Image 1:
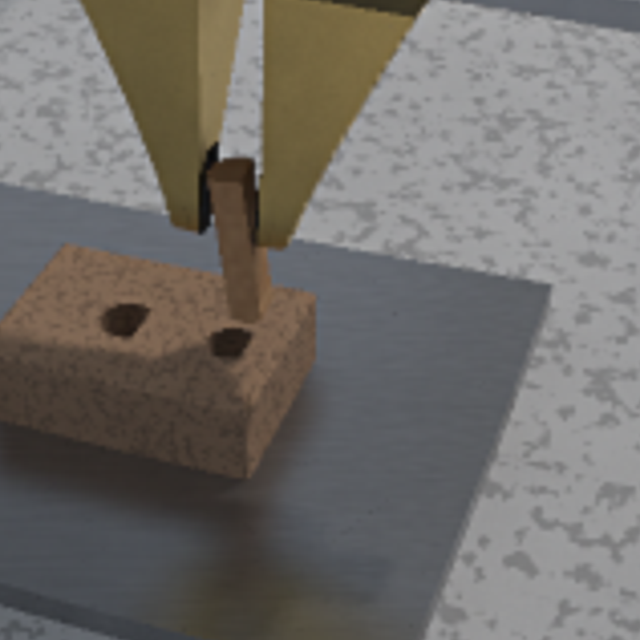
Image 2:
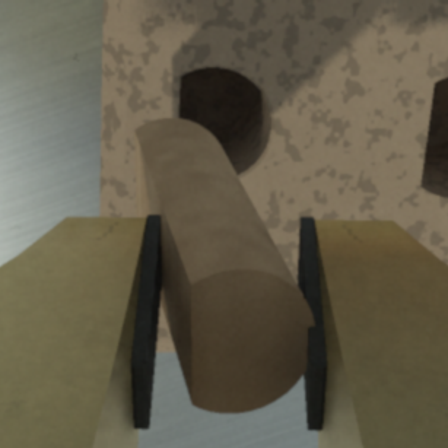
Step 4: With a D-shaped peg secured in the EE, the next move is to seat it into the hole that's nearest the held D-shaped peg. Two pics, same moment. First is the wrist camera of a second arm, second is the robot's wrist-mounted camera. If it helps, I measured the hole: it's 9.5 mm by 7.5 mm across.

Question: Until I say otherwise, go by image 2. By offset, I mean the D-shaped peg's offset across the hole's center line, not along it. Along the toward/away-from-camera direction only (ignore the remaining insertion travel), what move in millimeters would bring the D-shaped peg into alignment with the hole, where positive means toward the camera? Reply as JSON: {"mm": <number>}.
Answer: {"mm": 1.3}

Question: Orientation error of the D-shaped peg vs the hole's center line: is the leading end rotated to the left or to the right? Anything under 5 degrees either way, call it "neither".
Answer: Left

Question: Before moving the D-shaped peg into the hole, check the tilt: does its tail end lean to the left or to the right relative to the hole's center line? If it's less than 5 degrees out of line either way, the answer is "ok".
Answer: Right

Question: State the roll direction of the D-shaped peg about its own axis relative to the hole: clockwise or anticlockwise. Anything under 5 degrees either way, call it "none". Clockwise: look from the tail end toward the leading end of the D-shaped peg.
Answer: none

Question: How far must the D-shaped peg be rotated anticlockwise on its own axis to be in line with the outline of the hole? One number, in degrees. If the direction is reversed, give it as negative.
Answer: -3.0
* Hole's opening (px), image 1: [232, 342]
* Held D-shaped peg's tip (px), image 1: [253, 308]
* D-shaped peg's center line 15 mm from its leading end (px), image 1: [243, 238]
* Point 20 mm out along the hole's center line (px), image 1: [229, 250]
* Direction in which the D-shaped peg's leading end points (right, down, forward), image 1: [0.14, 0.90, 0.40]
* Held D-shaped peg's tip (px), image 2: [169, 175]
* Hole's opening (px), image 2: [213, 126]
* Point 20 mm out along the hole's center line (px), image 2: [228, 216]
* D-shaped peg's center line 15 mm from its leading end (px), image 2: [199, 250]
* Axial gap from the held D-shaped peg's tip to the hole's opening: 7.1 mm
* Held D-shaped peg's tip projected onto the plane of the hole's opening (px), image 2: [167, 146]
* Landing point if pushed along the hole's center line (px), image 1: [254, 340]

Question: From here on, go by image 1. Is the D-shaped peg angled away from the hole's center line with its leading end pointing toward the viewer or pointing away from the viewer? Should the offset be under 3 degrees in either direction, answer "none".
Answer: none

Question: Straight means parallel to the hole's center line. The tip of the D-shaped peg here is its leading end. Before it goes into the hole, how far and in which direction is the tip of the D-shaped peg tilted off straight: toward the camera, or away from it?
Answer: 1.7° toward the camera
